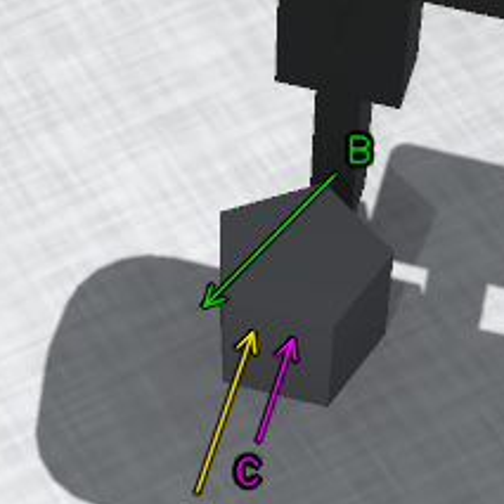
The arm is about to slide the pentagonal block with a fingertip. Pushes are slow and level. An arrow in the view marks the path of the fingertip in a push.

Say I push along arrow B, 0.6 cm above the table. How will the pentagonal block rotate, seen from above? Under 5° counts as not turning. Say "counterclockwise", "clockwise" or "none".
counterclockwise
